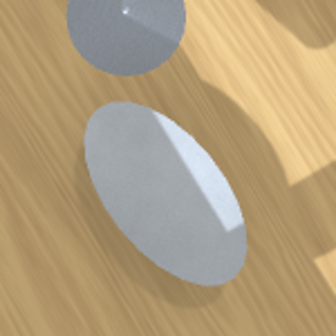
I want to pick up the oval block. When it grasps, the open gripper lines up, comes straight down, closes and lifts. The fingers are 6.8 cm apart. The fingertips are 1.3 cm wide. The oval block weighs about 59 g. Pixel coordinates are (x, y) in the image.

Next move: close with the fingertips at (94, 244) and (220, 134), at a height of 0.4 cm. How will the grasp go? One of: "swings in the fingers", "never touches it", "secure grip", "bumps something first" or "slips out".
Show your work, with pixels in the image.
Way in: clear.
The fingers overlap it by 1.9 cm from their tips.
Width at the pads: 4.3 cm
Once gripped, the pads press on it head-on.
Weight: about 59 g
Center of mass: (162, 192), 0.2 cm horizontally from the middle of where it's gripped
The pads can hold that.
Answer: secure grip
